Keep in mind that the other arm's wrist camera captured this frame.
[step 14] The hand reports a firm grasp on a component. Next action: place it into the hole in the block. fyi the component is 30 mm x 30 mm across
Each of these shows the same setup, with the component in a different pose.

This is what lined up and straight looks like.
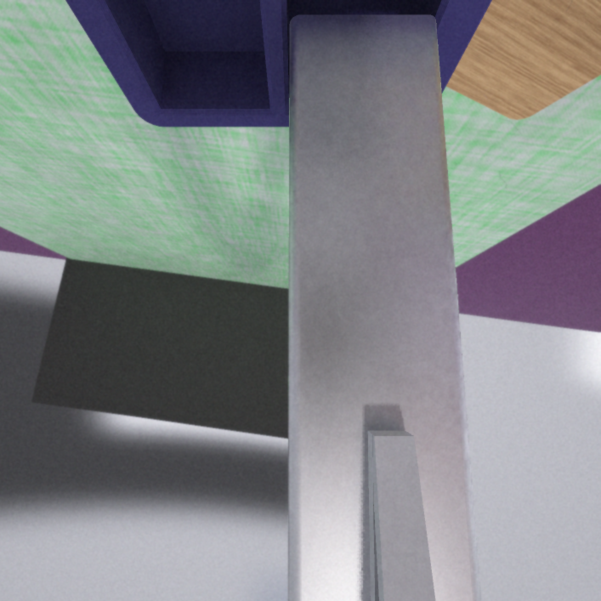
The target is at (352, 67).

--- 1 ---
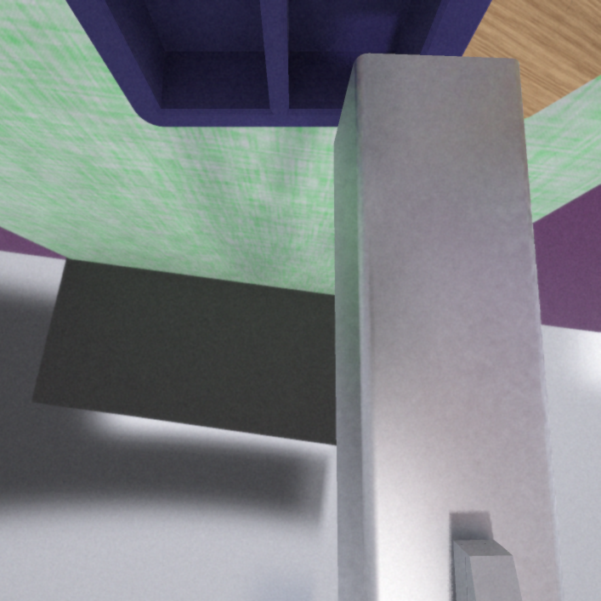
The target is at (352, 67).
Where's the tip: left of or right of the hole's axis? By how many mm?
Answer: 12.4 mm right

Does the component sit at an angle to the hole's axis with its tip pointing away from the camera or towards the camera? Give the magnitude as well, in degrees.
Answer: 2° towards

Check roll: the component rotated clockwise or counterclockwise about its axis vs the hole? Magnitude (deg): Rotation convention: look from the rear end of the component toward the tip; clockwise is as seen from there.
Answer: 2° clockwise

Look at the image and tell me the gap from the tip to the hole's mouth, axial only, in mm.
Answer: 17.0

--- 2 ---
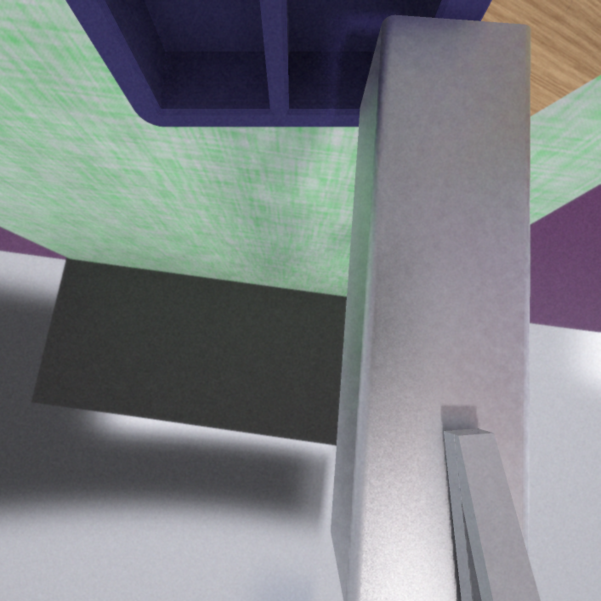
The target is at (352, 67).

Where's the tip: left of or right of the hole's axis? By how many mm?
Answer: 18.1 mm right

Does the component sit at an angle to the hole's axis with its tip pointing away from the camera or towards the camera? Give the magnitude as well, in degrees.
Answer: 1° towards

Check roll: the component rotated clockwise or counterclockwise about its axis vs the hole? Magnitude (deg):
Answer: 0°

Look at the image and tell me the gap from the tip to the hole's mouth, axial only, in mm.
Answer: 2.8

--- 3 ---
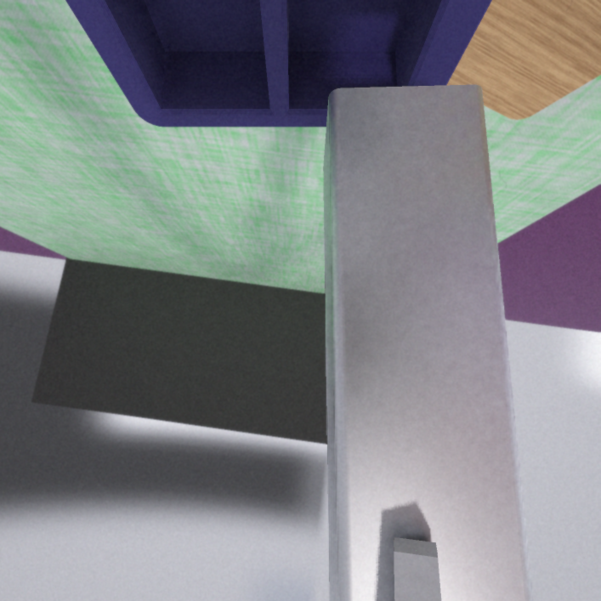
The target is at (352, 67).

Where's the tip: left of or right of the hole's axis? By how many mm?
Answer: 8.0 mm right

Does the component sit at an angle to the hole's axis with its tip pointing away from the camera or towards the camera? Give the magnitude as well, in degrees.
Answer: 0°

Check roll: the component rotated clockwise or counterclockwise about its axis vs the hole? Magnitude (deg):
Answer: 2° counterclockwise

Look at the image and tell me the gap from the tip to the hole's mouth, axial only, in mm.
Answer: 18.1

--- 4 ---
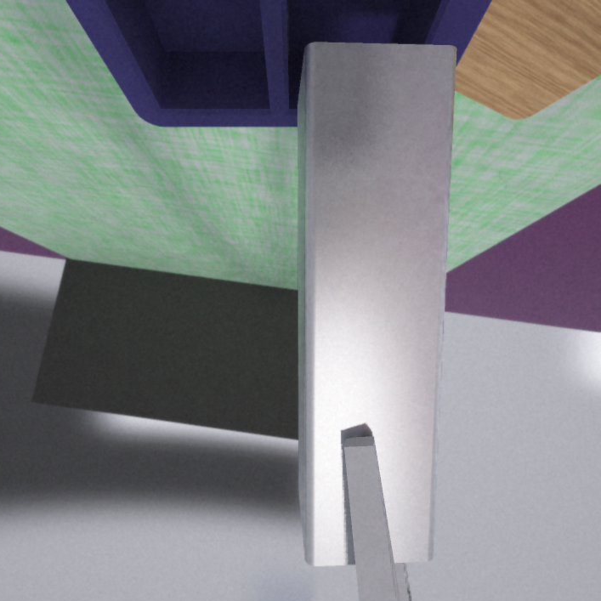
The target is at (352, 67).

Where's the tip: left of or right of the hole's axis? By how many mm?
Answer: 2.8 mm right

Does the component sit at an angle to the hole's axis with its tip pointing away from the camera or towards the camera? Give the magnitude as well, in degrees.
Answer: 16° towards

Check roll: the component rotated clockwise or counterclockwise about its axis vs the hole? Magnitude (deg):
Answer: 3° clockwise

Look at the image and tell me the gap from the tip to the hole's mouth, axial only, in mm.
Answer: 6.4

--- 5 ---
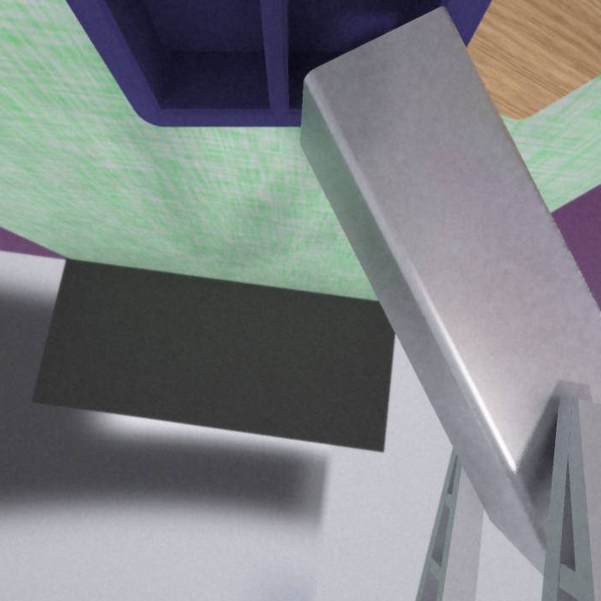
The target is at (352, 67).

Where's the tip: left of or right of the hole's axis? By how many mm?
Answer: 1.8 mm right

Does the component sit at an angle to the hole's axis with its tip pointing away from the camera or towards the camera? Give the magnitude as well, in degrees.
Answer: 15° towards

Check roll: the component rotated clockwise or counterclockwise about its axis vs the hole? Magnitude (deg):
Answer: 1° counterclockwise

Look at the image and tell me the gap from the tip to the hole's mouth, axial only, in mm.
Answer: 9.6

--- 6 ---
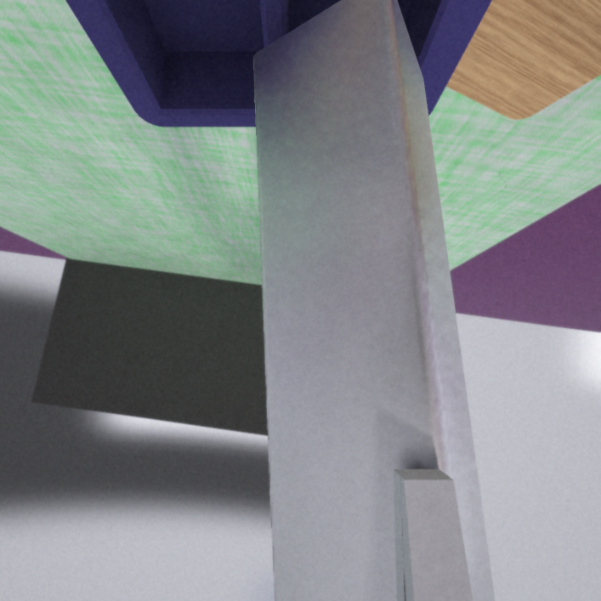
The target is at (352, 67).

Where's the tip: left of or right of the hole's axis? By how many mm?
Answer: 2.3 mm left

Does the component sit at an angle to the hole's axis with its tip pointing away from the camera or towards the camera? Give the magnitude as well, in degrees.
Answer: 0°

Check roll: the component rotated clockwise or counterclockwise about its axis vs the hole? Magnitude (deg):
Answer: 31° counterclockwise

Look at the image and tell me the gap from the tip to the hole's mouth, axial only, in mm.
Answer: 5.5

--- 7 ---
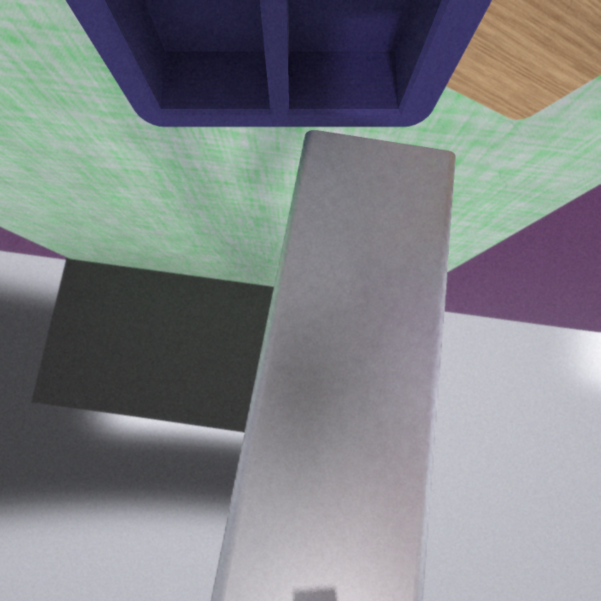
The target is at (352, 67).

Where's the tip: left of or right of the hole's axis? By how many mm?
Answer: 2.3 mm right

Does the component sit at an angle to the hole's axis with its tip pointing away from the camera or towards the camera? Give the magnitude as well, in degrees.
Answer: 7° away

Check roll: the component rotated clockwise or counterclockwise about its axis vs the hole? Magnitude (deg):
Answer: 0°

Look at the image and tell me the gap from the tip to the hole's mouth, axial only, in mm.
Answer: 29.7
